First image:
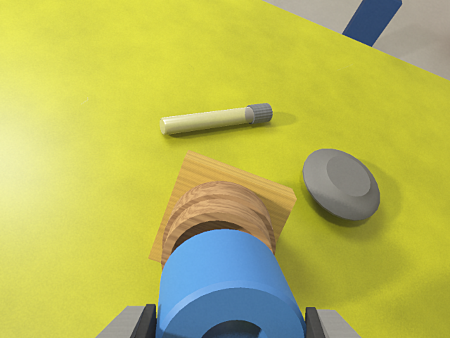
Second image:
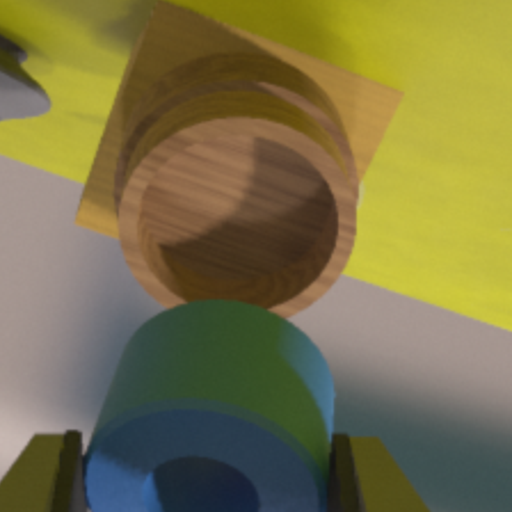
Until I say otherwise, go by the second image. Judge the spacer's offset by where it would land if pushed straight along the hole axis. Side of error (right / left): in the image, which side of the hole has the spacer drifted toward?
Left
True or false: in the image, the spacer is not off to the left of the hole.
False
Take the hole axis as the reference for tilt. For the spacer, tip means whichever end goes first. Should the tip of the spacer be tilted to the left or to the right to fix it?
The tip should be tilted to the left.
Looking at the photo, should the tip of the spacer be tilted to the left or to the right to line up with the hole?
To the left.
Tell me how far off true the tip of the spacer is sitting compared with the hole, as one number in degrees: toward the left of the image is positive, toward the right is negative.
-7.8°
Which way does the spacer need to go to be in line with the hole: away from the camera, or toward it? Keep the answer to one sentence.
It needs to go toward the camera.
